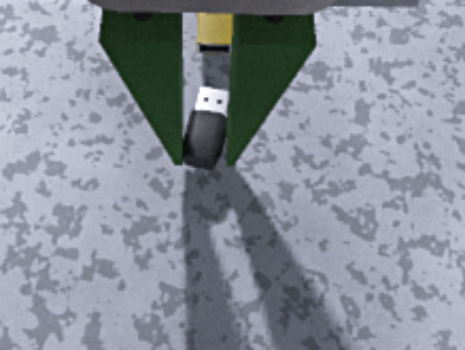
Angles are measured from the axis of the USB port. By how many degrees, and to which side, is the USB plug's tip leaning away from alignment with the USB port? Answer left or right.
10 degrees, right
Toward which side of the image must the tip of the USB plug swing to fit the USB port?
Left
